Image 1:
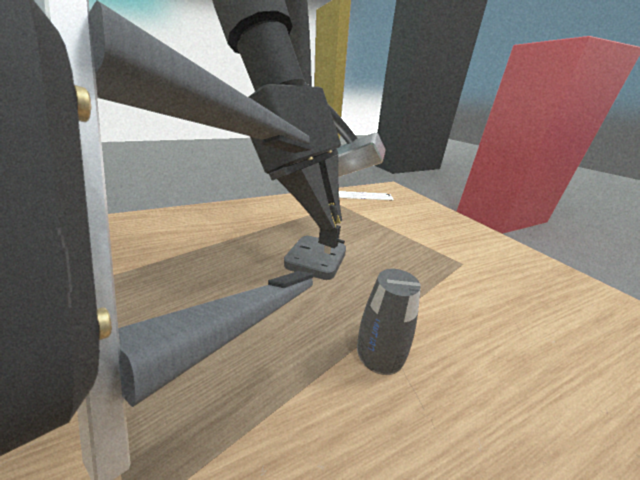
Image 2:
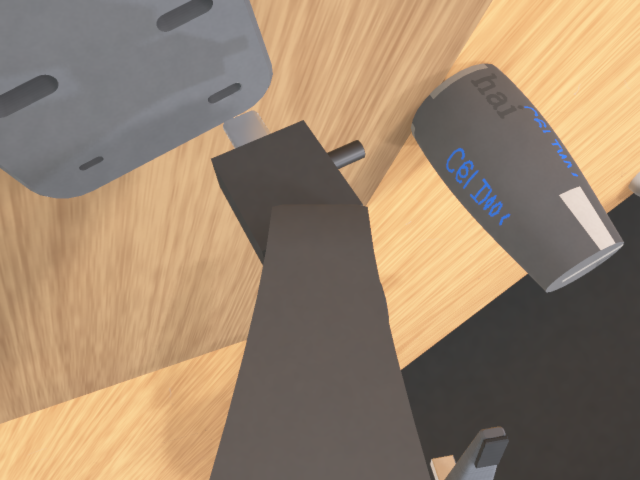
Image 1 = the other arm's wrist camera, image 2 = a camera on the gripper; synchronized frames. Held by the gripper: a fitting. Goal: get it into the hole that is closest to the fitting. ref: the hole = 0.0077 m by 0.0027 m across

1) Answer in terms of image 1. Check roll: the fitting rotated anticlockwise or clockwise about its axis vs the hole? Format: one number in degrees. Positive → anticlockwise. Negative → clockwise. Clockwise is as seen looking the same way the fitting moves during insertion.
-10

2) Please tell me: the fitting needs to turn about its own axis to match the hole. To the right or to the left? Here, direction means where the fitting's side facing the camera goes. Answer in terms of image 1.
right

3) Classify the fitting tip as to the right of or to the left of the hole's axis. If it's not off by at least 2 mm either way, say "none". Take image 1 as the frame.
none

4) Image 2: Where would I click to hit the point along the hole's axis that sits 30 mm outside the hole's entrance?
[285, 203]

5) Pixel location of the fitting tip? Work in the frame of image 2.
[239, 119]

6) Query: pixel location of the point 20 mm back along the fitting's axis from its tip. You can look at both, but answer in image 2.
[285, 192]

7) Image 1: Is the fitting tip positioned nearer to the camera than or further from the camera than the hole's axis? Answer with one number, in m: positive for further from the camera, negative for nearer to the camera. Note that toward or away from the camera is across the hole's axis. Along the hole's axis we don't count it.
+0.005

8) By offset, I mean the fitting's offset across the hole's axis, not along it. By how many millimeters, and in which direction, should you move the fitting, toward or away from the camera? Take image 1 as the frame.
5 mm toward the camera

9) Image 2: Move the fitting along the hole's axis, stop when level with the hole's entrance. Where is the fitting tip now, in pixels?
[216, 77]

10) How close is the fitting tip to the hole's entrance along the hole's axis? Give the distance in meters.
0.012 m

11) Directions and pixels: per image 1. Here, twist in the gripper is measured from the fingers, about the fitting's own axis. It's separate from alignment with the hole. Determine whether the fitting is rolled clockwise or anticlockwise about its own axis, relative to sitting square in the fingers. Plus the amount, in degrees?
0°

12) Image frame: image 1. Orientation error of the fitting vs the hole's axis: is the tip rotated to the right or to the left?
left

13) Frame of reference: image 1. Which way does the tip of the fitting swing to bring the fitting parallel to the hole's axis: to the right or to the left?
right

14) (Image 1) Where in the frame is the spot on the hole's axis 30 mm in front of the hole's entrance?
[326, 240]

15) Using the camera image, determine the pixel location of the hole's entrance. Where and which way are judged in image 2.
[224, 94]

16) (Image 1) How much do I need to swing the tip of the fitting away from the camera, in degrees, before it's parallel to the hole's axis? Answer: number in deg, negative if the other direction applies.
+4

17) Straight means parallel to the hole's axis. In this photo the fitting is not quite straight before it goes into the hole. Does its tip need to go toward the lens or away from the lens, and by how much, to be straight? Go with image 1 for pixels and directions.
Away from the lens, 4°

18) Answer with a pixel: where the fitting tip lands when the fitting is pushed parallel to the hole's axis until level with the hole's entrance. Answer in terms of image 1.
[326, 262]

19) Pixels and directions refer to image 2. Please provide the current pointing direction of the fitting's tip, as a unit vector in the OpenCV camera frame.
[-0.47, -0.74, 0.48]

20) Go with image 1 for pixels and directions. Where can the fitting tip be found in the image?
[326, 252]

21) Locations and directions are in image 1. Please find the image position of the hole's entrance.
[324, 265]

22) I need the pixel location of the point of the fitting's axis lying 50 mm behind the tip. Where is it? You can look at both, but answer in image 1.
[333, 206]

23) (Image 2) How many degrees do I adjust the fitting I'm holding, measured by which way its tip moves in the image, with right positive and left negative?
2°
